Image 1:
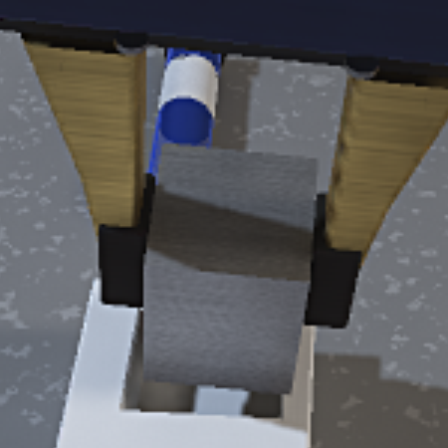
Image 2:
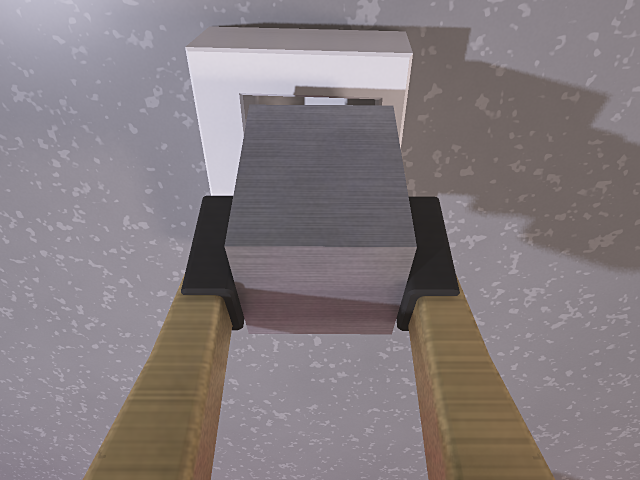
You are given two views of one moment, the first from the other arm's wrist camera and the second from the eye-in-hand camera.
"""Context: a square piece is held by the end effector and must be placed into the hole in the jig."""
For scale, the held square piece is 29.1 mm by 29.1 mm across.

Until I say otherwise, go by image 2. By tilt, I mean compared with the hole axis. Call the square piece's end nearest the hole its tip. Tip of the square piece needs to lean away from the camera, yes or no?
Yes
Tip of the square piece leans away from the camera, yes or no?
No
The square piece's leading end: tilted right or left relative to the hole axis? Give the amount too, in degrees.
6° left
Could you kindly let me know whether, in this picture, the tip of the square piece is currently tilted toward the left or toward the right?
The tip is tilted toward the left.
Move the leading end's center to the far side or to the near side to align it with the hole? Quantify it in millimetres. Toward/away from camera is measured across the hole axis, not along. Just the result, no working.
3.7 mm to the far side
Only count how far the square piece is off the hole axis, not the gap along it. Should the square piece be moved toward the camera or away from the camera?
away from the camera
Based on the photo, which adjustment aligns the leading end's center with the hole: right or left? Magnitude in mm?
2.4 mm left
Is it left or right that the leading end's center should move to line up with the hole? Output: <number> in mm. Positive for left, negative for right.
2.4
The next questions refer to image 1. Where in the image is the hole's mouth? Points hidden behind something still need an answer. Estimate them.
(207, 360)
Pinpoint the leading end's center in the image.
(223, 327)
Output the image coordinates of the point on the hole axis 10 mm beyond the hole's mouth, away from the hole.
(207, 322)
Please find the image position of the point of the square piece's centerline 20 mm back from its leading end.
(228, 265)
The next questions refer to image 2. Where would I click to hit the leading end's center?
(321, 160)
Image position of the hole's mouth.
(310, 160)
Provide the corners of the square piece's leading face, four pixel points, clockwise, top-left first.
(249, 104), (393, 105), (378, 204), (263, 203)
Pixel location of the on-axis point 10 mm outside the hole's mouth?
(306, 181)
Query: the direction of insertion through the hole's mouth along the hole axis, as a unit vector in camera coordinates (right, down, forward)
[0.07, -0.62, 0.78]
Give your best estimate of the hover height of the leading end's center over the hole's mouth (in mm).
6.0
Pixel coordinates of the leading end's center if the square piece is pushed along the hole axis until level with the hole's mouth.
(322, 148)
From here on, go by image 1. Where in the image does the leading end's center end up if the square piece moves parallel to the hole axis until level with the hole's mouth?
(223, 350)
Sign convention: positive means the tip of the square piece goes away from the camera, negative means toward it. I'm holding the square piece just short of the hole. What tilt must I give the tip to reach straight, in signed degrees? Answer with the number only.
-14
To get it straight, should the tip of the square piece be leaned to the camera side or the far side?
Lean it 14° to the camera side.
